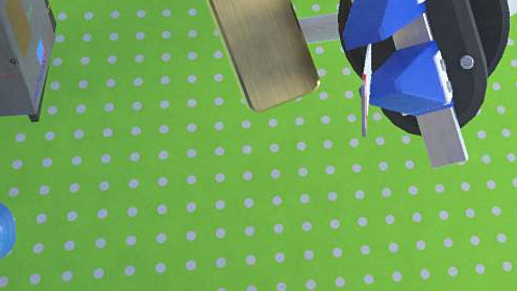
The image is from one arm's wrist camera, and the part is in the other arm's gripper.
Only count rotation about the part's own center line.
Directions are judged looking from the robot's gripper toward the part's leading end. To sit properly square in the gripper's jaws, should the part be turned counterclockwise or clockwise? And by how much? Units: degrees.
clockwise, 16°

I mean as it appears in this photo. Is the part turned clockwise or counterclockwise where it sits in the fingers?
clockwise
